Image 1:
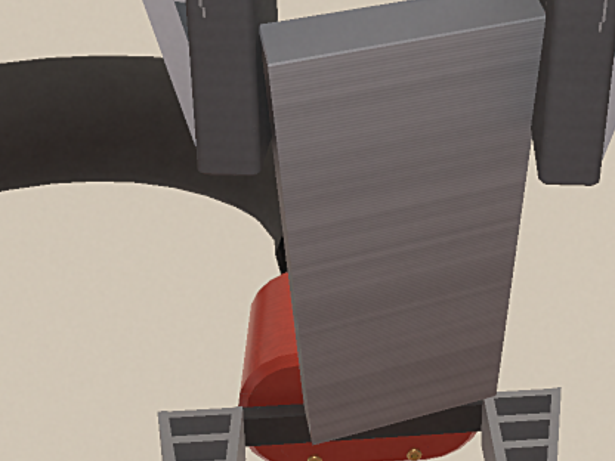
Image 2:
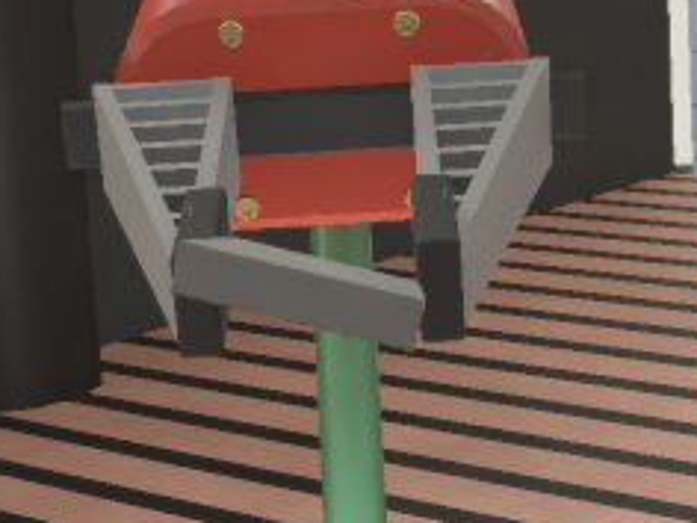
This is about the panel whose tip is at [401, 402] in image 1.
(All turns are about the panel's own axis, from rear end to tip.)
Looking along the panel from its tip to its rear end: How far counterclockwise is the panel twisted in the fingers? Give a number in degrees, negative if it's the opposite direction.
-17
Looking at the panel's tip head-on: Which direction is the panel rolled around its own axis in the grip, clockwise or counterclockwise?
clockwise
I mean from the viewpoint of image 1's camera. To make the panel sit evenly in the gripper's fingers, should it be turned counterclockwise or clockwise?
clockwise
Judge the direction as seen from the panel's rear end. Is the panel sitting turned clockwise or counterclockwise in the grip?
counterclockwise
